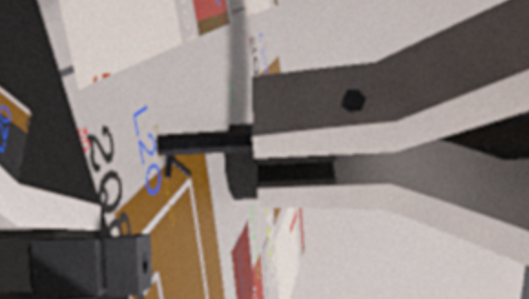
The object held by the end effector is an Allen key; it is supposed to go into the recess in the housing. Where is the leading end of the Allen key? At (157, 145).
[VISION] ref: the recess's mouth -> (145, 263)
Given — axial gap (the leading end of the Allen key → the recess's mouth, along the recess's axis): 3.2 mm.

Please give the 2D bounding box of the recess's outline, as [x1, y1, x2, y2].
[142, 251, 147, 275]

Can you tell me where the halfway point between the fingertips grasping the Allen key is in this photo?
(255, 139)

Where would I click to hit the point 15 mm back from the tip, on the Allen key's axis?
(230, 141)

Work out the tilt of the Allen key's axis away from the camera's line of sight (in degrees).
80 degrees

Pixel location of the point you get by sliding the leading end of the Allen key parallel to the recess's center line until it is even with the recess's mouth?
(142, 146)

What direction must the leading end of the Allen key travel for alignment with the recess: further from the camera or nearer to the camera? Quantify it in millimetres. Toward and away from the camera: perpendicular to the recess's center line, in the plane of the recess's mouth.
nearer, 2 mm

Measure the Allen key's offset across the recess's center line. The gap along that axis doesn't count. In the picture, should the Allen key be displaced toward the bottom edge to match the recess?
Yes

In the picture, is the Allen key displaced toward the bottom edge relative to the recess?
No
